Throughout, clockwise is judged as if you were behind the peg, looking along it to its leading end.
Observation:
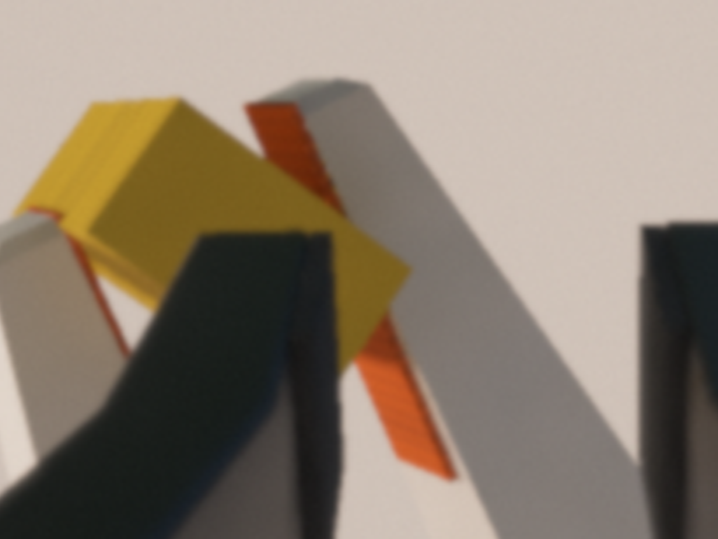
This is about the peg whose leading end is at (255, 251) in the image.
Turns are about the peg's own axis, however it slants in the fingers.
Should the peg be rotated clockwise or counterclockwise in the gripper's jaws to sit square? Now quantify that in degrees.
Counterclockwise, 29.4 deg
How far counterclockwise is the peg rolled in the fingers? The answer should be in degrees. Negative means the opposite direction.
-29.4
